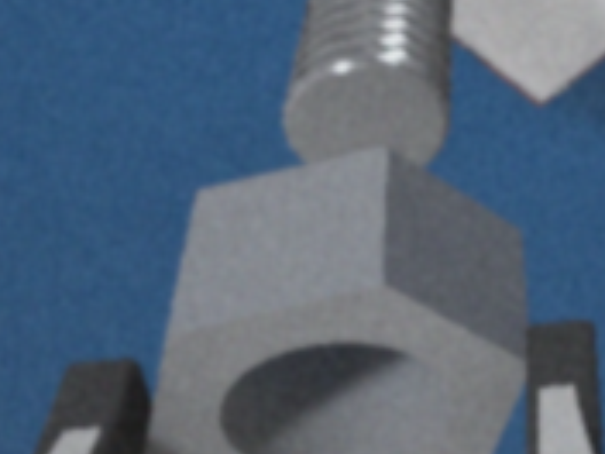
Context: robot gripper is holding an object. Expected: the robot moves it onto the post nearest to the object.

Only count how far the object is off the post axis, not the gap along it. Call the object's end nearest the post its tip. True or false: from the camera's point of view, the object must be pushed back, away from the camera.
True

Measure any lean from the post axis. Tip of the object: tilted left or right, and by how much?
Left by 3°

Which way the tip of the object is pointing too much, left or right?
It points too much to the left.

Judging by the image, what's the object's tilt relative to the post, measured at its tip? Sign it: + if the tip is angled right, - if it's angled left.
-3°

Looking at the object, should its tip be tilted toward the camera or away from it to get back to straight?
away

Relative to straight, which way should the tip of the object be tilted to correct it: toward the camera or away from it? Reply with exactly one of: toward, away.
away

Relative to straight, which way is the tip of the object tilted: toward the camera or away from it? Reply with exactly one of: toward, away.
toward
